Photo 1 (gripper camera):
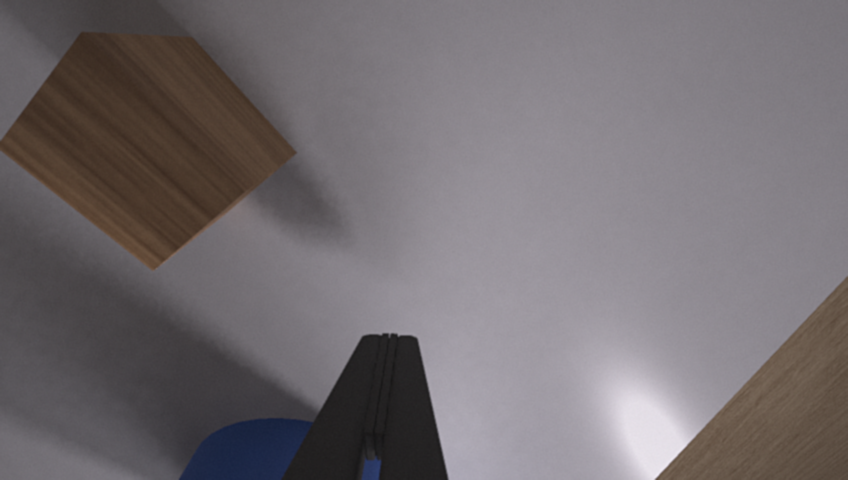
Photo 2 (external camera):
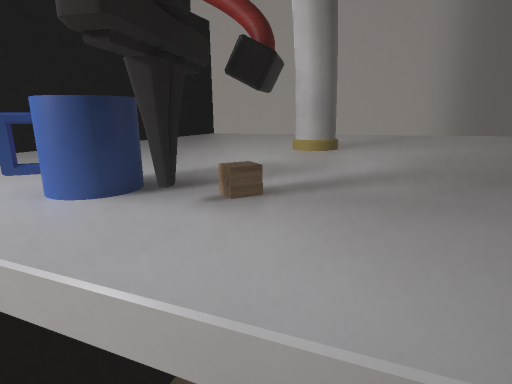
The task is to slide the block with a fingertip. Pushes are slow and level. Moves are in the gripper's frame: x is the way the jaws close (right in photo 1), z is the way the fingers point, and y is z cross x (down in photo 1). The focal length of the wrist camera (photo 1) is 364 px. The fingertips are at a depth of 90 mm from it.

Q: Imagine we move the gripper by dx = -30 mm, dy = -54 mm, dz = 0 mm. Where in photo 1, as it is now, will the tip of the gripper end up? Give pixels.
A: (214, 115)

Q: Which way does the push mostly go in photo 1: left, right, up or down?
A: up

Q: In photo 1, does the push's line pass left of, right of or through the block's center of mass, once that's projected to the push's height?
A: Right of it

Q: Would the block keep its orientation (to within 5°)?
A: No
